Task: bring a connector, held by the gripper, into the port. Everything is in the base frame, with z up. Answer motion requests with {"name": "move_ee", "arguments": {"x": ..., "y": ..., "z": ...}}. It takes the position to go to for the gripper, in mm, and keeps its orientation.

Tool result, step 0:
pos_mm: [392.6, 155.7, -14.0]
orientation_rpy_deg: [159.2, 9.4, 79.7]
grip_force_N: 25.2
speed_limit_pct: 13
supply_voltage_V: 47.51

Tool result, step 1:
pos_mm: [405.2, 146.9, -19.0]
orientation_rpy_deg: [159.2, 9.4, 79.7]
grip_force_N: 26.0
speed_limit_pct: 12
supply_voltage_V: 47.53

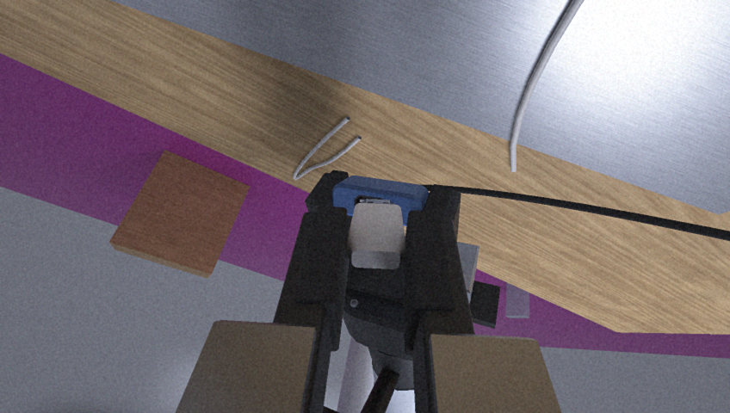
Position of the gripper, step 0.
[392.6, 155.7, -14.0]

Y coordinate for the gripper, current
146.9

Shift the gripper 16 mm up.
{"name": "move_ee", "arguments": {"x": 405.2, "y": 146.9, "z": -3.0}}
